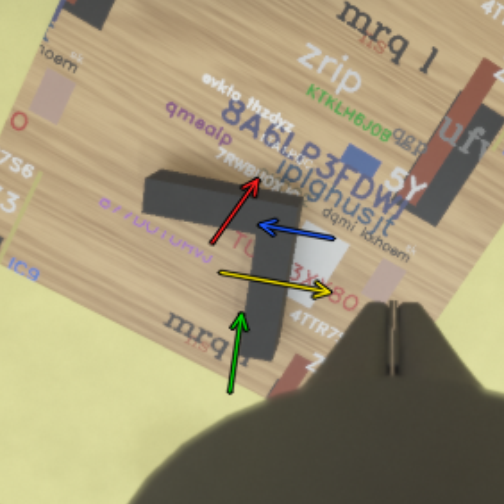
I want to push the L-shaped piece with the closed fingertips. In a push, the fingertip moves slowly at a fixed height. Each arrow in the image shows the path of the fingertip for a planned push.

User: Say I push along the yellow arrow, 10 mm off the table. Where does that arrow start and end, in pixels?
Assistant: From [220, 272] to [329, 292]

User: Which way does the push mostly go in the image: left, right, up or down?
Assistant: right

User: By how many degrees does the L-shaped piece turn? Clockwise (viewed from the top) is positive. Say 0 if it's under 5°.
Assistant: -32
